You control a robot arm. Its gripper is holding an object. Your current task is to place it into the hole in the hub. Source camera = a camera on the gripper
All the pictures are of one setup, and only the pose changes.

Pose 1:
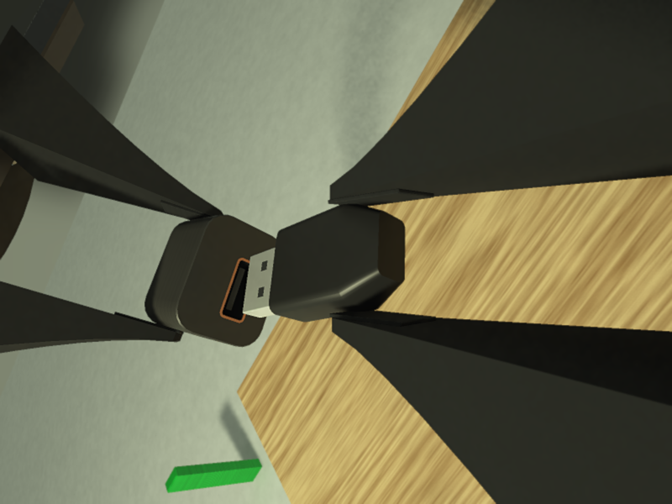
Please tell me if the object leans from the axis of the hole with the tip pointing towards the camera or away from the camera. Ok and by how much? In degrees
towards, 3 degrees
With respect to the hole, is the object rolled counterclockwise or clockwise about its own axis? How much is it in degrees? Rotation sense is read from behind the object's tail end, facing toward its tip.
counterclockwise, 5 degrees

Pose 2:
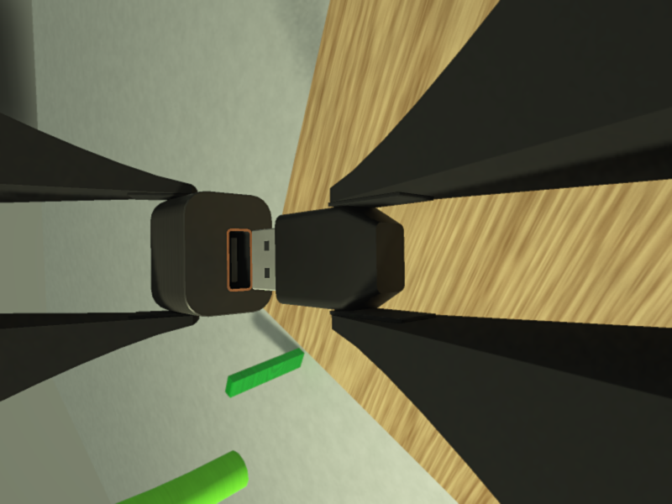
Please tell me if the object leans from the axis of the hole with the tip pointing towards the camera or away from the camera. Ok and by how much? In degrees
0 degrees
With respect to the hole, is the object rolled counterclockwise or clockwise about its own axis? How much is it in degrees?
0 degrees
